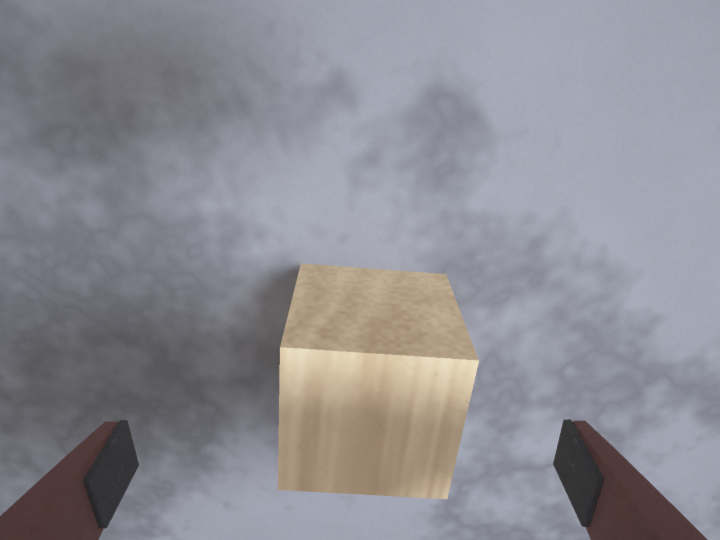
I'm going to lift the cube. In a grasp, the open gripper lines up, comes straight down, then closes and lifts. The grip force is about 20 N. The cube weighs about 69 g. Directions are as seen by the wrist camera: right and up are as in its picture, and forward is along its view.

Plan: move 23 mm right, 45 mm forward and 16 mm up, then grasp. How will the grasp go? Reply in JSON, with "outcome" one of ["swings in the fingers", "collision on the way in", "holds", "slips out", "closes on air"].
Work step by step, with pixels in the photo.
Open fingertips: [267, 347] and [572, 346]
Their height above the table: 12 mm
Way in: clear.
The fingers overlap it by 37 mm from their tips.
Width at the pads: 48 mm
Once gripped, the pads press on it head-on.
Weight: about 69 g
Center of mass: [368, 373], 2 mm horizontally from the middle of where it's gripped
The pads can hold that.
Answer: {"outcome": "holds"}

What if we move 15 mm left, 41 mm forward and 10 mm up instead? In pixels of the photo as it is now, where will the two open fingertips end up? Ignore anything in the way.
[145, 364] and [459, 364]

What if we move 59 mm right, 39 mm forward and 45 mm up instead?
[376, 255] and [693, 256]

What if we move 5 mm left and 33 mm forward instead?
[168, 404] and [498, 403]
